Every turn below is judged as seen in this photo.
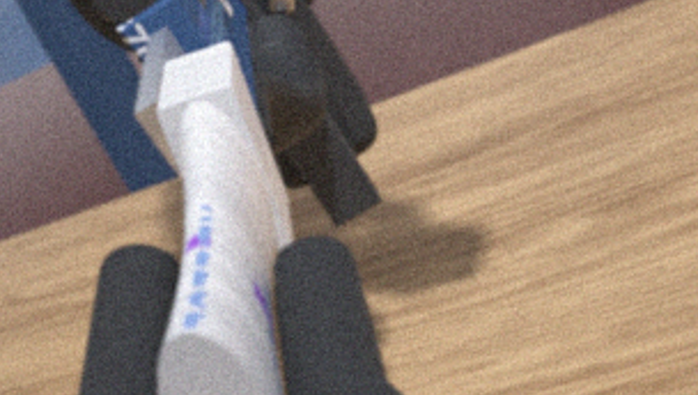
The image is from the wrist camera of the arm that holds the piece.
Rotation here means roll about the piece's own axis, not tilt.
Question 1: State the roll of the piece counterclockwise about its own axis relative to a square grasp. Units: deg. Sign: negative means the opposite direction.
17

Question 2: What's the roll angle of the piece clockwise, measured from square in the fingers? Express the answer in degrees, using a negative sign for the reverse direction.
-17
